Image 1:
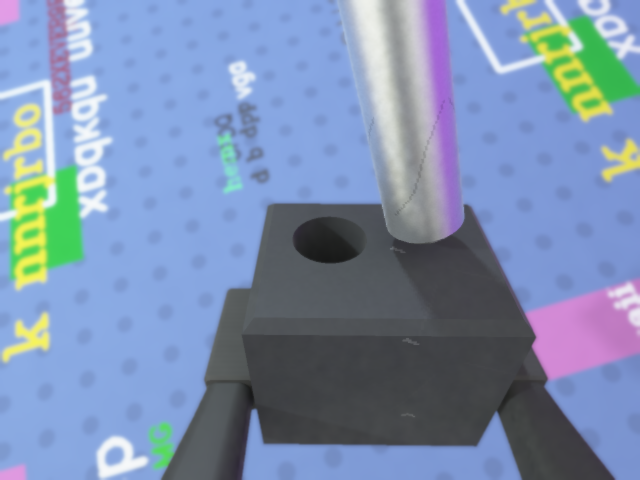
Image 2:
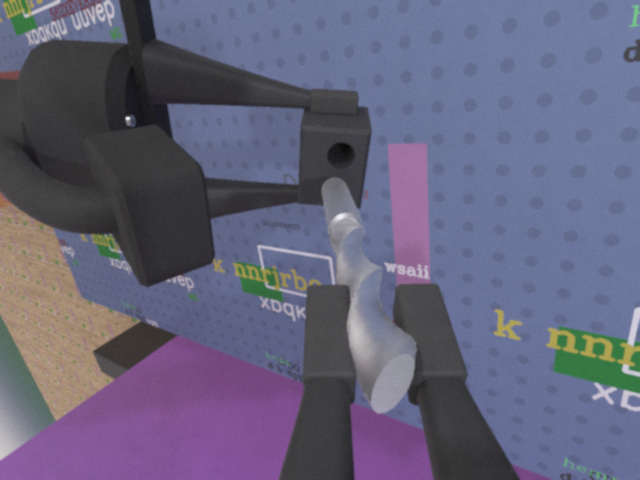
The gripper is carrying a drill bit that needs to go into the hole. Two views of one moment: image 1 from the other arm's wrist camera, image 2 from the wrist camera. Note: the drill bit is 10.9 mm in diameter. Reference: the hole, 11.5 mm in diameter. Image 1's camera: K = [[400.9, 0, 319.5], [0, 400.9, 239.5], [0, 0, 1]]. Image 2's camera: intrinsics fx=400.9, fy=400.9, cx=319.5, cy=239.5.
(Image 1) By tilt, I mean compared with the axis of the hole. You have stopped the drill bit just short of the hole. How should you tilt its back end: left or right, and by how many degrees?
Right, 16°
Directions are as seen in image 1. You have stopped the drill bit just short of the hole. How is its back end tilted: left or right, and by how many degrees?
Left, 16°
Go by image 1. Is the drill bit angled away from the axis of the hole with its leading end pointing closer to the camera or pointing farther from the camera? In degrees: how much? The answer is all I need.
1° closer
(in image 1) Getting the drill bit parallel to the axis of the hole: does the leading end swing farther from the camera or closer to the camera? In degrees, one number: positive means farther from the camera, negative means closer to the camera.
1
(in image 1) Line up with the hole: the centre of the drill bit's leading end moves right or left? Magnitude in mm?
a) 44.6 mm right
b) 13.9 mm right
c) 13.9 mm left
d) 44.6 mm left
c
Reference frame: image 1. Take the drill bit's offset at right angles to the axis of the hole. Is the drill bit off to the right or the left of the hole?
It's off to the right.
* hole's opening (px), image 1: [329, 238]
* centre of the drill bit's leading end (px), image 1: [425, 225]
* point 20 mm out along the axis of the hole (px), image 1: [332, 112]
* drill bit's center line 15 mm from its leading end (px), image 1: [410, 128]
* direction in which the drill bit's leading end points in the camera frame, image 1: [0.27, 0.78, 0.56]
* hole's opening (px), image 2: [341, 155]
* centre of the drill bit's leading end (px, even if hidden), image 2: [334, 189]
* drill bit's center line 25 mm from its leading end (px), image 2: [339, 205]
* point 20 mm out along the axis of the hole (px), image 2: [341, 178]
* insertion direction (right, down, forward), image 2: [0.04, -0.58, 0.81]
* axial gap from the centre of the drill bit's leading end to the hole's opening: 3.8 mm
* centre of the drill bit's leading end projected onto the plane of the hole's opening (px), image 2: [334, 185]
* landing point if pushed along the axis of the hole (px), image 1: [421, 245]
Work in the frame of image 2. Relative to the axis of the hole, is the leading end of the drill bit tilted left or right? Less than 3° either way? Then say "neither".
left
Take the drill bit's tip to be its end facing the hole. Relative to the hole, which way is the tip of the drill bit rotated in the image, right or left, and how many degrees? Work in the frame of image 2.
Left, 4 degrees
